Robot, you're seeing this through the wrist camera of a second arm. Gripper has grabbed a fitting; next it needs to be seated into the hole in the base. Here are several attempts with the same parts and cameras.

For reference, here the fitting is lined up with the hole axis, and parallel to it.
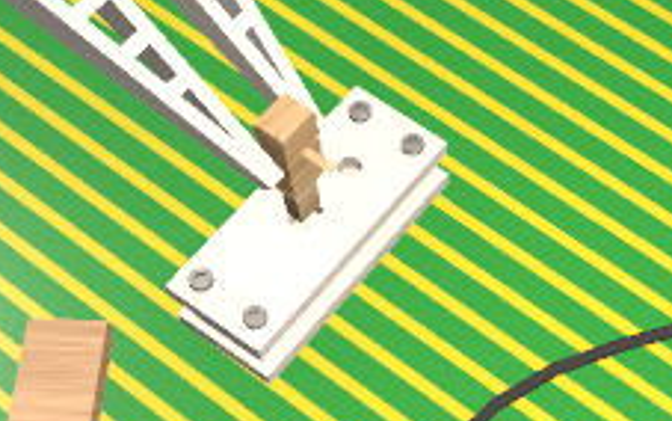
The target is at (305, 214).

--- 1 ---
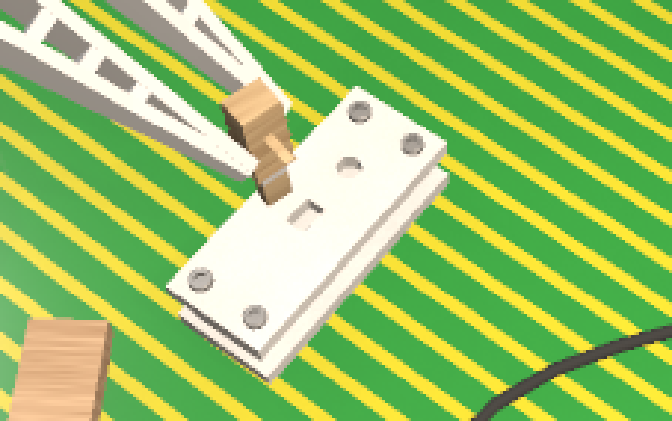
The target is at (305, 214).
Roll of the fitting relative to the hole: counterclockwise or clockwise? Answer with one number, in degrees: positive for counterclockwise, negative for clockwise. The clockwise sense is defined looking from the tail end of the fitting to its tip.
-14

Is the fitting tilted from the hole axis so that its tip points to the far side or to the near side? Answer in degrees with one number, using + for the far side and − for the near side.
0

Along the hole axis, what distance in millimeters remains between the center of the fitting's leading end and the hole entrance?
1.4 mm

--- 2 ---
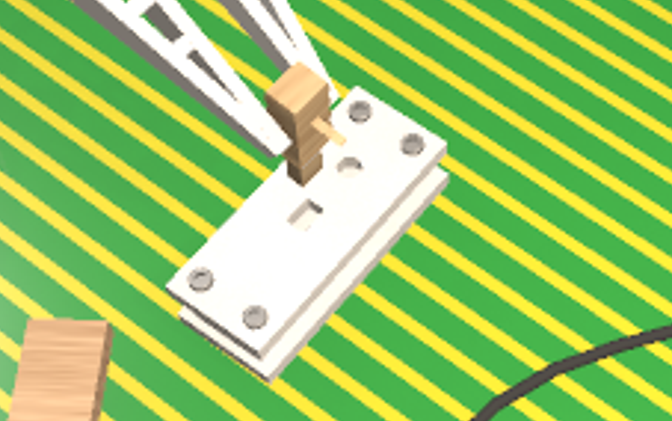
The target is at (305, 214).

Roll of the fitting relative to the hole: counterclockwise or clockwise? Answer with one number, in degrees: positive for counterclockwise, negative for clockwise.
-2

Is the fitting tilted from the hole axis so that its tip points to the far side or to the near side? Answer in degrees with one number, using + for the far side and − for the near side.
+5

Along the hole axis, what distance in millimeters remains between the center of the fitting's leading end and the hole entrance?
11.9 mm

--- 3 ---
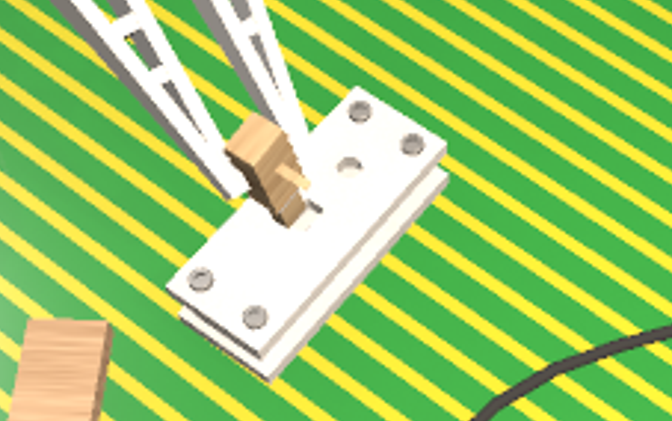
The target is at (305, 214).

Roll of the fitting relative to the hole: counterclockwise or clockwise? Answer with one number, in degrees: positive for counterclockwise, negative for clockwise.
+1

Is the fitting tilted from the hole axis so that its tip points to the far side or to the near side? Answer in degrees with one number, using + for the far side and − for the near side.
+5

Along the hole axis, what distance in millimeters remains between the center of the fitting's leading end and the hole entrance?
5.9 mm

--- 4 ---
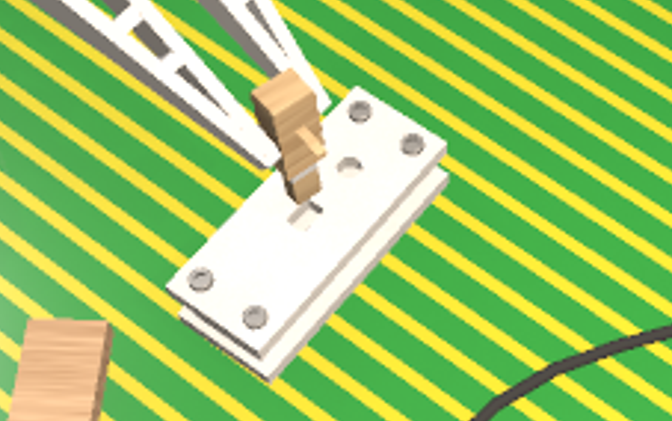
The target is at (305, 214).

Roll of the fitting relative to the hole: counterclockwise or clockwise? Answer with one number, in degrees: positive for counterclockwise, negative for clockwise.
-14

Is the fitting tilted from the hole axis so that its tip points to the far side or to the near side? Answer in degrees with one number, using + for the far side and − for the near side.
-2

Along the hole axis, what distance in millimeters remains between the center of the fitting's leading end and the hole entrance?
10.3 mm
